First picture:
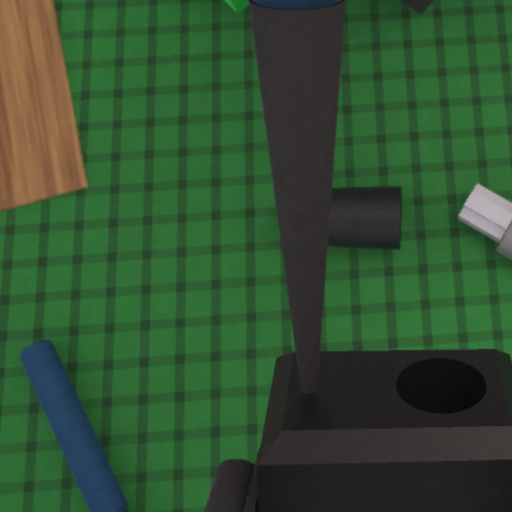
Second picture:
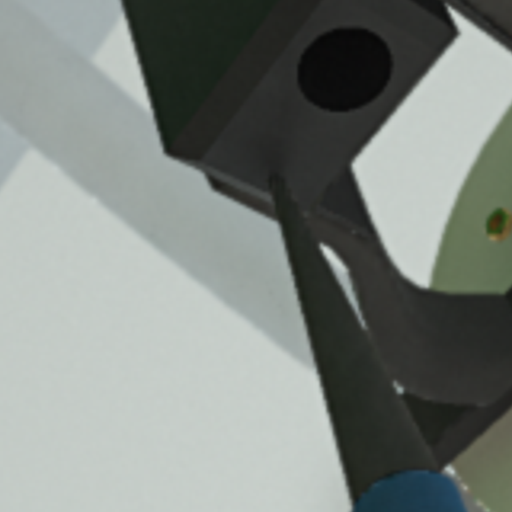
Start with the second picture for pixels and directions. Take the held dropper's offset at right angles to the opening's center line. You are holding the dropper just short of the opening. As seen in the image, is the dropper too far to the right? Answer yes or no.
No
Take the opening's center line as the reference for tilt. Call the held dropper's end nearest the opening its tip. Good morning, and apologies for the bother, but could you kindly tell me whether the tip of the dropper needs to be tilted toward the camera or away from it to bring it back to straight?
Away
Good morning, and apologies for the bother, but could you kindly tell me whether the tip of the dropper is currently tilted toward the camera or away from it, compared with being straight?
Toward
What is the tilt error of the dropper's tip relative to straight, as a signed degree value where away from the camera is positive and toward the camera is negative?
-2°
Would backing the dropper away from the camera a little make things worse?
Yes
